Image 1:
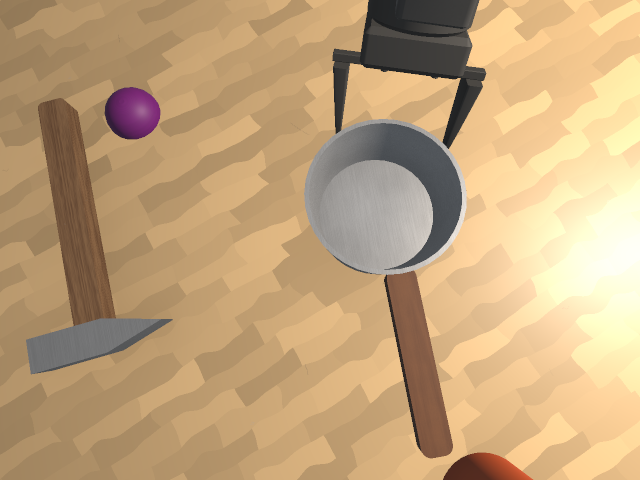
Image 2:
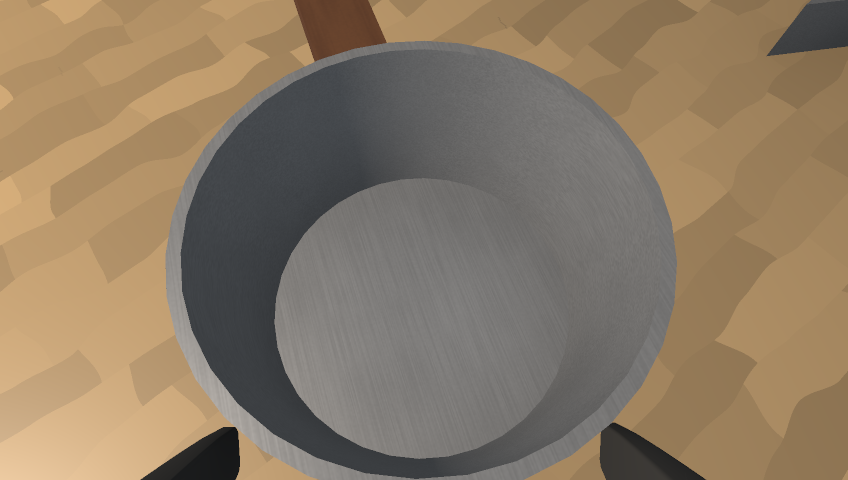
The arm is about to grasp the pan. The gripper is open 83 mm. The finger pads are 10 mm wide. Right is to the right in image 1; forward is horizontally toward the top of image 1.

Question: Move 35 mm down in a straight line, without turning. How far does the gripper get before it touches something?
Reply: All the way
